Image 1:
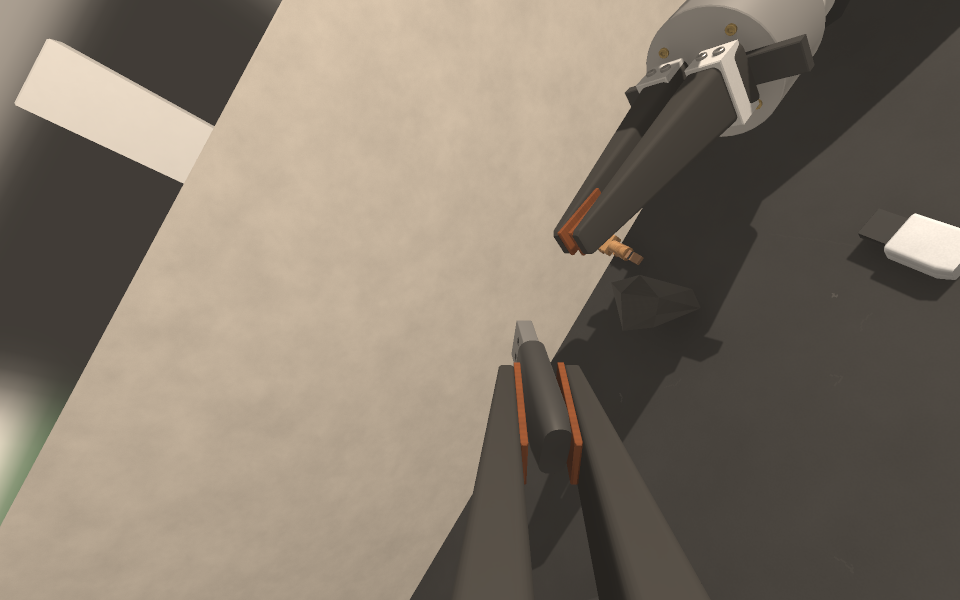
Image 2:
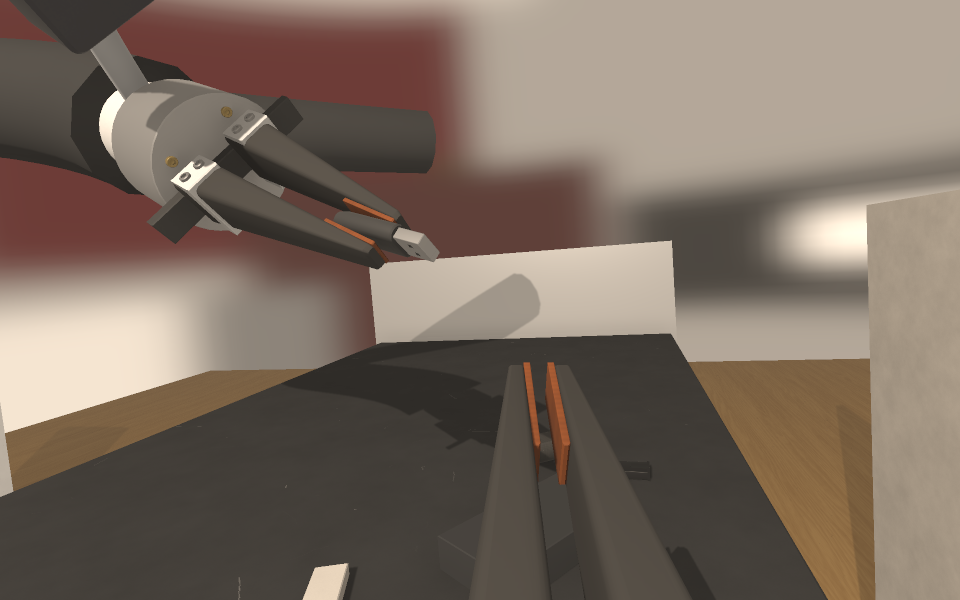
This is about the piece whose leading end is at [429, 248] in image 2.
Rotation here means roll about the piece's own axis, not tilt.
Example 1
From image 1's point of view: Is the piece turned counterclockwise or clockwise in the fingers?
Clockwise
